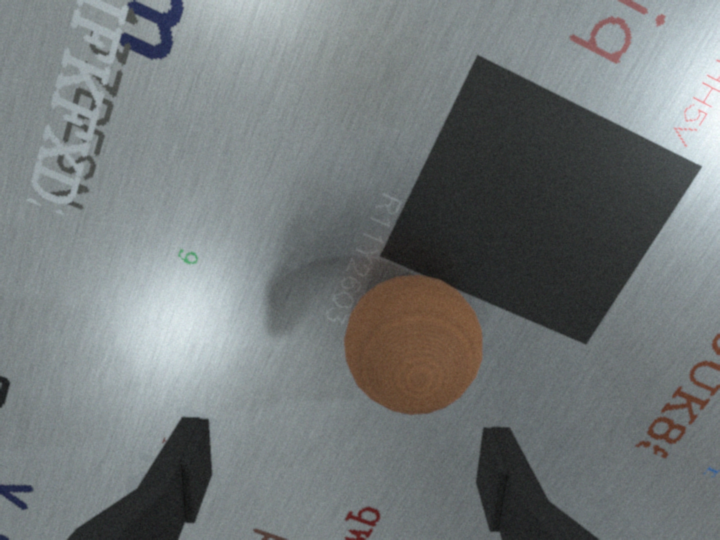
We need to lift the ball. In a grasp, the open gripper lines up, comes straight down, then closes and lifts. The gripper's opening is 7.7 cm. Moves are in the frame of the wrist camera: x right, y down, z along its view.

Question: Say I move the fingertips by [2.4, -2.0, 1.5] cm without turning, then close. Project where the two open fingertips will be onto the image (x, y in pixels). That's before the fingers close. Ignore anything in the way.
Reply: [299, 368] and [543, 376]

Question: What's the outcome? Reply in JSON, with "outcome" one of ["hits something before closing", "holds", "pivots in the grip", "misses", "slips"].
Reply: {"outcome": "holds"}

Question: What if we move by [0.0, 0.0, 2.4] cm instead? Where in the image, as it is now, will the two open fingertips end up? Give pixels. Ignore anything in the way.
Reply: [230, 423] and [463, 431]

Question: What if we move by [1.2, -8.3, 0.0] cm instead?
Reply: [254, 158] and [521, 168]

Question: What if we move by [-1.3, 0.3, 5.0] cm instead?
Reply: [211, 411] and [415, 417]

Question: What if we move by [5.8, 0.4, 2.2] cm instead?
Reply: [406, 438] and [641, 445]

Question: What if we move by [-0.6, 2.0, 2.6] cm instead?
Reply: [213, 481] and [444, 488]

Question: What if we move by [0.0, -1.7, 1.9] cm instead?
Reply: [227, 373] and [466, 381]

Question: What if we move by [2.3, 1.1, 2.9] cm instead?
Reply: [300, 452] and [526, 459]

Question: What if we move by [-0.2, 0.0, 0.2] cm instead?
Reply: [208, 443] and [471, 451]
